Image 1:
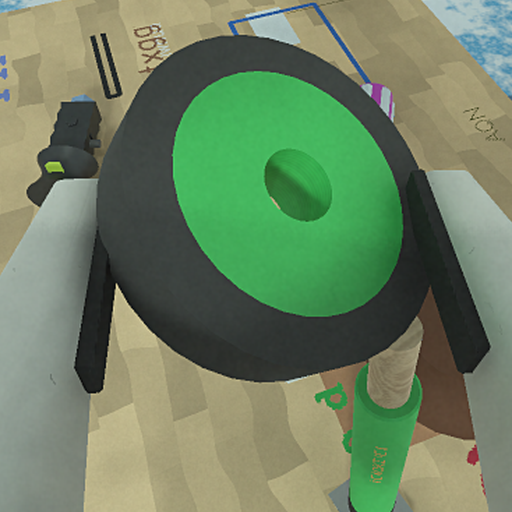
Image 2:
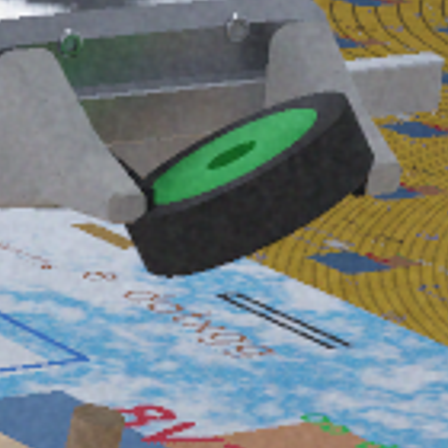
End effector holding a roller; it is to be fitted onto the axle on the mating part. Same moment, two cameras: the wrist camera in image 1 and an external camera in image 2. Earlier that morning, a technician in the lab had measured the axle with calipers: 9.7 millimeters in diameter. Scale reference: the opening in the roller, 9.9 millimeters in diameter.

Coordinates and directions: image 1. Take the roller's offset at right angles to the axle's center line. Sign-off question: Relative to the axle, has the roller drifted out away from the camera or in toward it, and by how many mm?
In toward the camera, 6 mm
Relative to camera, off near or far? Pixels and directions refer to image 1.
Near
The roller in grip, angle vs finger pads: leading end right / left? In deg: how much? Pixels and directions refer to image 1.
left, 25 degrees
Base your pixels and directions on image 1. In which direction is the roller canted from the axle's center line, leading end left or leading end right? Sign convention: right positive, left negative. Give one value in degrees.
-35
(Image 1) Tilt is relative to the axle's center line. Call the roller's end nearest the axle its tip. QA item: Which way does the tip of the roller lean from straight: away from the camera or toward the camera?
The tip leans 15° away from the camera.
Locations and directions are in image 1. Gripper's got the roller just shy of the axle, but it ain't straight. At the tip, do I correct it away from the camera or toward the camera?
Toward
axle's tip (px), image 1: (397, 328)
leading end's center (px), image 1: (254, 219)
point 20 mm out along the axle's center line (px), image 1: (406, 267)
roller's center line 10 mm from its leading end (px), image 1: (290, 191)
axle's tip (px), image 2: (99, 415)
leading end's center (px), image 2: (260, 215)
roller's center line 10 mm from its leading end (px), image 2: (236, 165)
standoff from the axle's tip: 39 mm
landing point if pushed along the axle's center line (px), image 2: (213, 411)
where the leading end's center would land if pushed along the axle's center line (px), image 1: (276, 351)
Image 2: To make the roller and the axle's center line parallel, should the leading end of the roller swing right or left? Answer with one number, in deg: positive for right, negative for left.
-38
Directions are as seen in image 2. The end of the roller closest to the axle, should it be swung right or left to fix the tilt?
It should be swung left.
